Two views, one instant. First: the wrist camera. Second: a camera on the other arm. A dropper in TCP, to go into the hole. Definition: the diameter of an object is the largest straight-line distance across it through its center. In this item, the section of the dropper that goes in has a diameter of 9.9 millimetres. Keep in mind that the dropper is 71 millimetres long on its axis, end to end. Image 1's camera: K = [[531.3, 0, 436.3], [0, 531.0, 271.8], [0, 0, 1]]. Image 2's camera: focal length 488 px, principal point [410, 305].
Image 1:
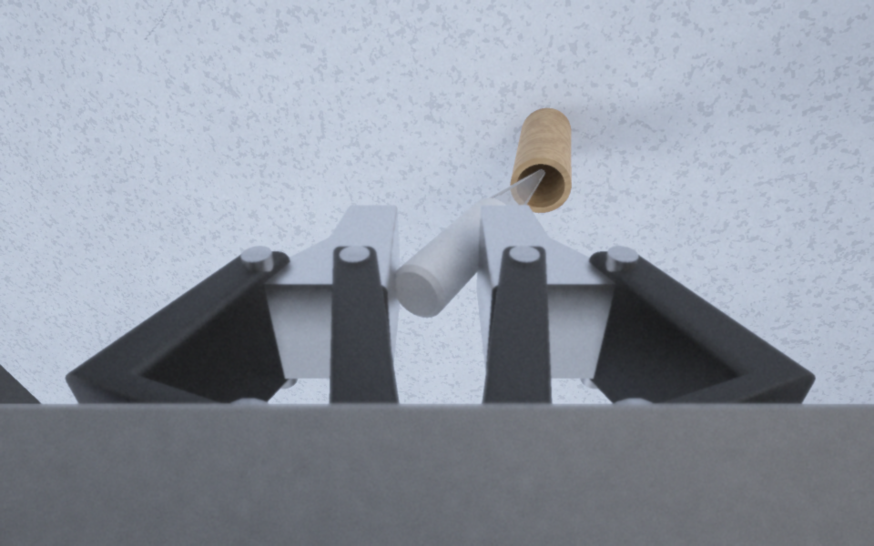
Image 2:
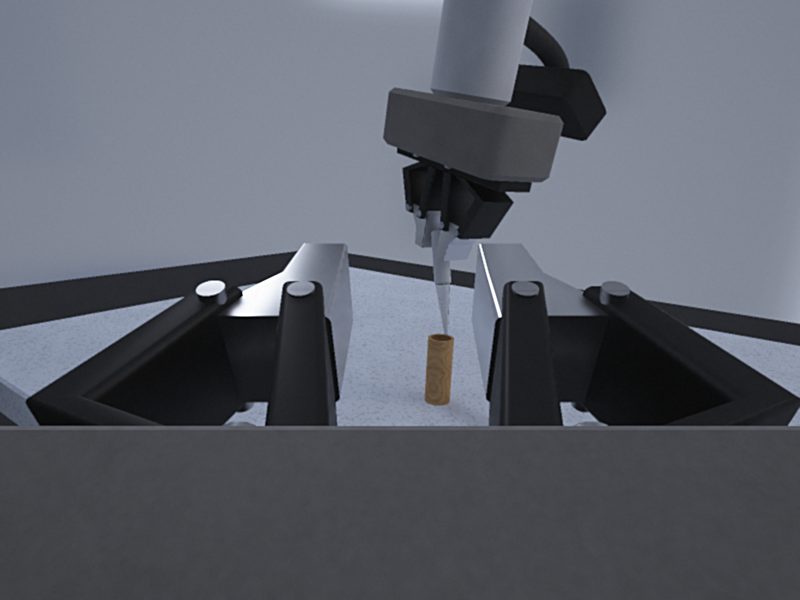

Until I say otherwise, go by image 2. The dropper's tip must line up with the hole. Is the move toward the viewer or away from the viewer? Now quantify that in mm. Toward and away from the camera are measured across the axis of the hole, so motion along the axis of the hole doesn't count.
Toward, 2.8 mm
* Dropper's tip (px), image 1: [541, 172]
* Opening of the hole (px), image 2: [441, 337]
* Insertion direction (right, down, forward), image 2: [-0.04, 0.97, 0.25]
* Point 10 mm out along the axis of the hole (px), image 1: [538, 201]
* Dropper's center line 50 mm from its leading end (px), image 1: [465, 246]
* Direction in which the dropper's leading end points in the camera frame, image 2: [0.06, 1.00, -0.02]
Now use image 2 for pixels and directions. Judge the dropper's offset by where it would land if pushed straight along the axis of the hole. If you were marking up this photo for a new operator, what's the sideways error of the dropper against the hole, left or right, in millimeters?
Right, 3.4 mm
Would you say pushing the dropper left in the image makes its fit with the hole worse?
No
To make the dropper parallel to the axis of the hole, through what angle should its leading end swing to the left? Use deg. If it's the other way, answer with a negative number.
7
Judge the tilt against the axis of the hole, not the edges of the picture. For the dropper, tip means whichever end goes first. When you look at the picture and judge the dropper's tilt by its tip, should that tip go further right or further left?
The tip should go further left.
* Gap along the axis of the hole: 0.4 mm
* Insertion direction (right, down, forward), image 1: [0.20, -0.56, 0.80]
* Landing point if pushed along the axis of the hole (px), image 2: [446, 336]
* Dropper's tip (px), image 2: [446, 336]
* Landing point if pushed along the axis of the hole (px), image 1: [541, 172]
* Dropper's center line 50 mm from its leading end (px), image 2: [441, 261]
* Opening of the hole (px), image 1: [540, 186]
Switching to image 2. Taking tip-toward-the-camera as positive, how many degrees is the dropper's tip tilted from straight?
15 degrees
